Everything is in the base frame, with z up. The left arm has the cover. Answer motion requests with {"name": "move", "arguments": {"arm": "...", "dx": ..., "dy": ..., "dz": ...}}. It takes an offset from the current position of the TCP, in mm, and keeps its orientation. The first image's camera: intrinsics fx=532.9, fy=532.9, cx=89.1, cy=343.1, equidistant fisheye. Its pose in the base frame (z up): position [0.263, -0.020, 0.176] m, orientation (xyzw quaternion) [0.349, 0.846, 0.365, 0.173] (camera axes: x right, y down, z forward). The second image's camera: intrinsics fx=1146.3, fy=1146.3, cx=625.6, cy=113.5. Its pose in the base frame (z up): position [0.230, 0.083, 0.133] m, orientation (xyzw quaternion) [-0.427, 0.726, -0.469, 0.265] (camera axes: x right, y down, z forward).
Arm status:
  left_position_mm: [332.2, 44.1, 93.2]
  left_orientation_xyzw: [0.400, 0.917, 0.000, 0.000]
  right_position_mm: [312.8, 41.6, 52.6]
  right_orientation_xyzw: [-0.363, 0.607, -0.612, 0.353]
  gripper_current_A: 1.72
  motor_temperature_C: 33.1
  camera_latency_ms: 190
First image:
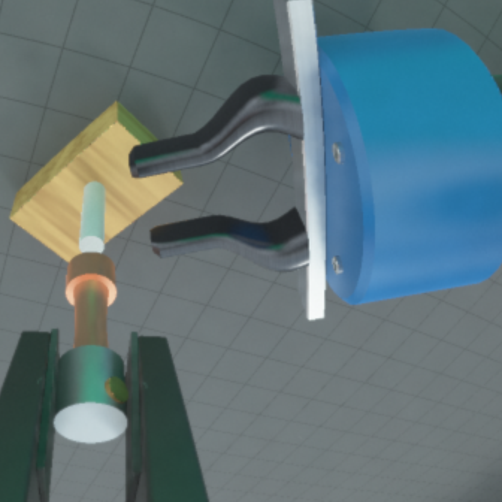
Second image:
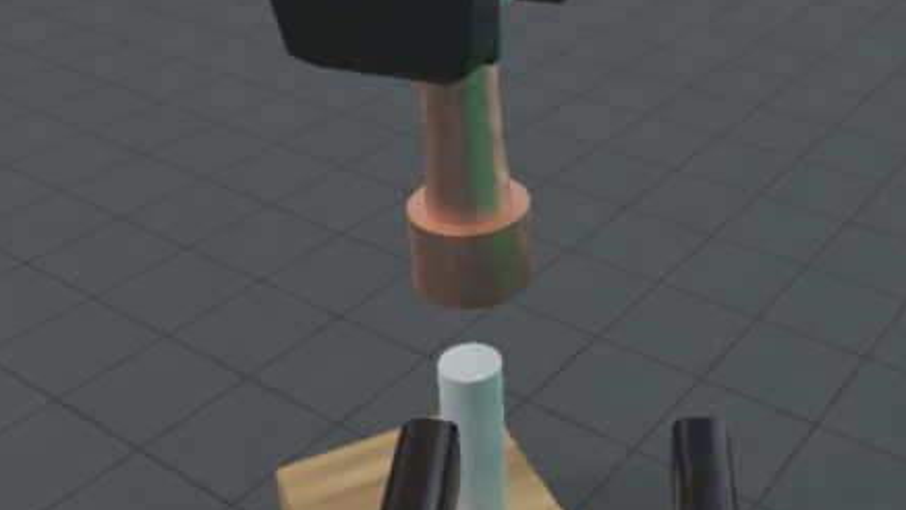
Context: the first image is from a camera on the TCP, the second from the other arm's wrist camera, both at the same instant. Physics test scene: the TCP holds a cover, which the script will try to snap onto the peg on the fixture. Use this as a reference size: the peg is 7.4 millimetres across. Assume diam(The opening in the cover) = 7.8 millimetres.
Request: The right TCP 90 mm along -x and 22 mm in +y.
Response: {"name": "move", "arguments": {"arm": "right", "dx": -90.0, "dy": 22.0, "dz": 0.0}}
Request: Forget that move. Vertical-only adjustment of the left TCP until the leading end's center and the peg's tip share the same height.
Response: {"name": "move", "arguments": {"arm": "left", "dx": 0.0, "dy": 0.0, "dz": -12.4}}
